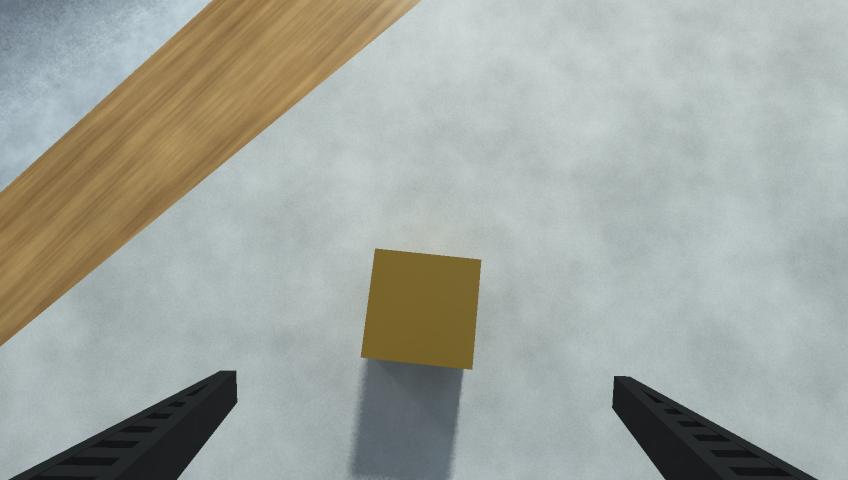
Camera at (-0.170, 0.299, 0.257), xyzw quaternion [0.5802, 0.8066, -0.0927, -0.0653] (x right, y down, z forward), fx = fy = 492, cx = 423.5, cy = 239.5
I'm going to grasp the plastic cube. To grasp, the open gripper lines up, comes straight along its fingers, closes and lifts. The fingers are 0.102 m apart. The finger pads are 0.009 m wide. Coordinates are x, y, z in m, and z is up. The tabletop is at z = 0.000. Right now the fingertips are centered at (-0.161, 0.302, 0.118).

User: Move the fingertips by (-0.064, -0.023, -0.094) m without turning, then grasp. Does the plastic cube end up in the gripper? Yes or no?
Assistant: No

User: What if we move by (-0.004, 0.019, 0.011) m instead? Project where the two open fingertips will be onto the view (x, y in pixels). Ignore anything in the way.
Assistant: (297, 398) and (707, 404)

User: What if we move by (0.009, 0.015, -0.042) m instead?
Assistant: (311, 418) and (604, 422)

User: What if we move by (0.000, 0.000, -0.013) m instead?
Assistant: (252, 383) and (596, 388)
